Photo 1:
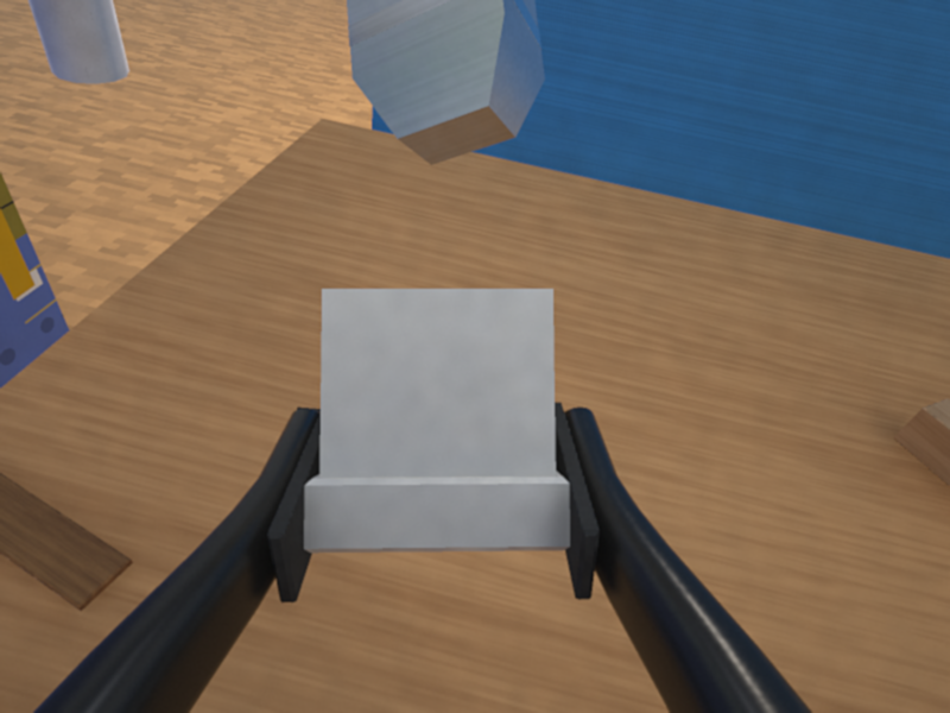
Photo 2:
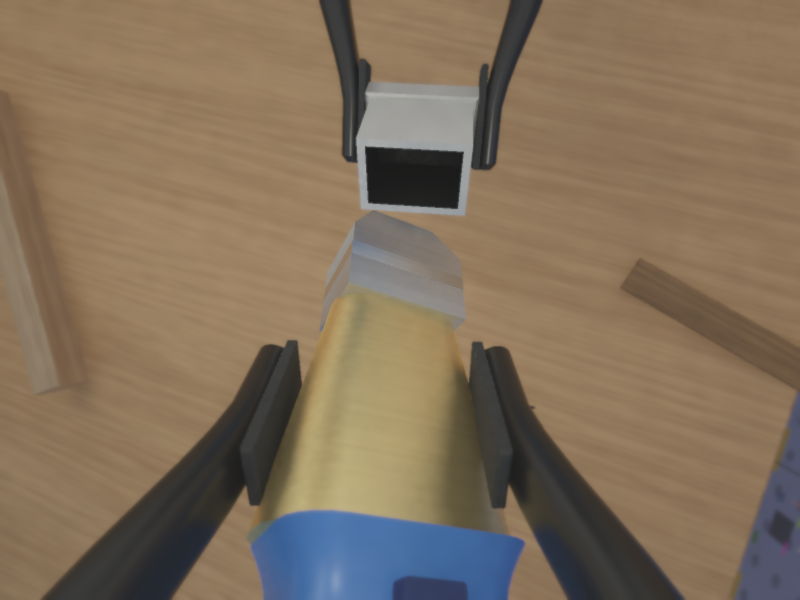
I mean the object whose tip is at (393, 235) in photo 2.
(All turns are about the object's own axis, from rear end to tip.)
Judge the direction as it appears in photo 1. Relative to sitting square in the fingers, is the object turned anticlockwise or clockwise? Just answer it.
Anticlockwise
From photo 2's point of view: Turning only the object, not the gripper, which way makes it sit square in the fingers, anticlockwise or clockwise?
Anticlockwise
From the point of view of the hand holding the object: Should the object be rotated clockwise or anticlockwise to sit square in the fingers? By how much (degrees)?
26 degrees anticlockwise
